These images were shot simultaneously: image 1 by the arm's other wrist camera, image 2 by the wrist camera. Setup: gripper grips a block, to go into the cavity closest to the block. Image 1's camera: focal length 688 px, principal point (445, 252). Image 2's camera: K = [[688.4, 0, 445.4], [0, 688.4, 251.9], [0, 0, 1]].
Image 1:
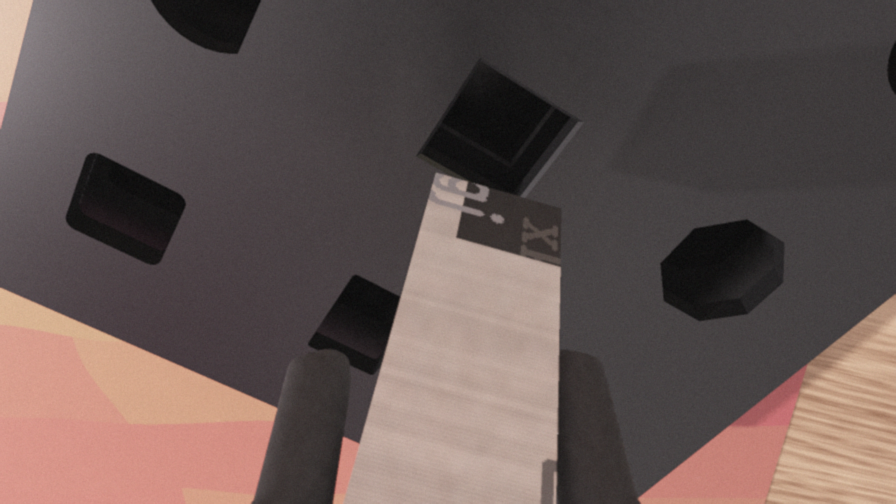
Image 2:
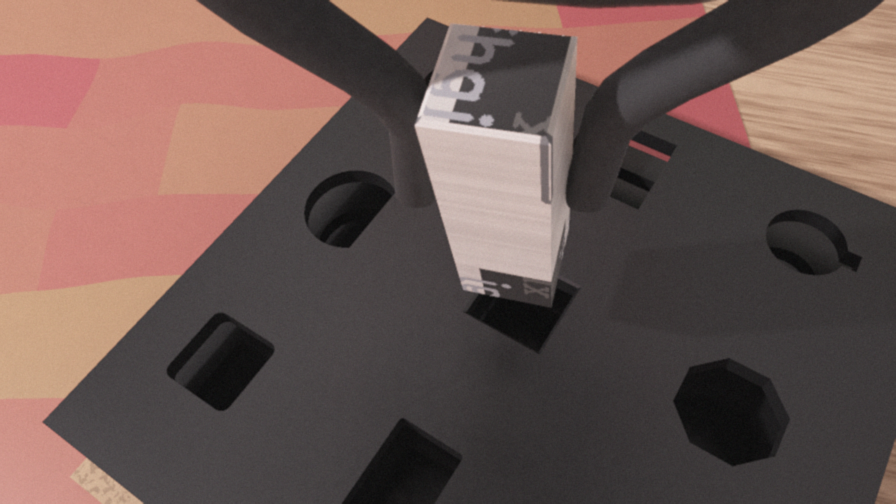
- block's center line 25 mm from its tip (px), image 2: (509, 192)
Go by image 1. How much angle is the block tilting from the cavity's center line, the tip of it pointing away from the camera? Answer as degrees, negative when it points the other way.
-5
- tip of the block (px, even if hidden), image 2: (516, 260)
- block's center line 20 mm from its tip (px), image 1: (464, 343)
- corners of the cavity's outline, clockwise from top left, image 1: (481, 62), (578, 123), (513, 207), (420, 155)
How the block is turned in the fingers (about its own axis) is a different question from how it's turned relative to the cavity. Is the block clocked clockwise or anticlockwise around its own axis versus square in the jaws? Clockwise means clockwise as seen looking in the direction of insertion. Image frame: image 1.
clockwise
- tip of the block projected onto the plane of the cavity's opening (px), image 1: (482, 161)
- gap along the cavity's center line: 23 mm
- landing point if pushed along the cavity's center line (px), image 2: (512, 314)
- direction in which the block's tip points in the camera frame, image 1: [0.14, -0.63, 0.77]
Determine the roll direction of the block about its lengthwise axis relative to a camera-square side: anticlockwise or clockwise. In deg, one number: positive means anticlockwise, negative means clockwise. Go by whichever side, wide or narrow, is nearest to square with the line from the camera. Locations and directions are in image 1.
-8
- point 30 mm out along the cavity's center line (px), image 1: (501, 240)
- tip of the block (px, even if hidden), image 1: (481, 236)
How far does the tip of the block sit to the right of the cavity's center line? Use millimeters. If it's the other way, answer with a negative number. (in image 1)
-3
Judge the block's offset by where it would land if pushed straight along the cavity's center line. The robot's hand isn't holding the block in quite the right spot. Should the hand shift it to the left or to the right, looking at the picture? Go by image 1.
It should shift it to the right.
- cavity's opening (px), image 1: (498, 139)
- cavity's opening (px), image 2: (522, 298)
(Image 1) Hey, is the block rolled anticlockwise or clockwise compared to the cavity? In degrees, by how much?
17° anticlockwise
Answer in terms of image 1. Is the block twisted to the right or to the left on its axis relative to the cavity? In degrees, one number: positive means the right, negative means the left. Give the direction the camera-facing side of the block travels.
-17
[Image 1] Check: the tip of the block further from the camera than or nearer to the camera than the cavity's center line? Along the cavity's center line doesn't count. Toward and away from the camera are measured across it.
further
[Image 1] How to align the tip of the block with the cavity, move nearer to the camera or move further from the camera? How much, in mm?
4 mm nearer
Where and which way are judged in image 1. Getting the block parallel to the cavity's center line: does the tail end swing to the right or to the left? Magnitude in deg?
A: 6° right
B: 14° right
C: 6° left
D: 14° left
A
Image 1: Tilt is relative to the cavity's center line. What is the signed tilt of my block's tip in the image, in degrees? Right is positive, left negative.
6°
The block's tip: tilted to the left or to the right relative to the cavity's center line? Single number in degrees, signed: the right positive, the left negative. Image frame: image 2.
+5
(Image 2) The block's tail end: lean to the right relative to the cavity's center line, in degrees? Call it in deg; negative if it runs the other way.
-5
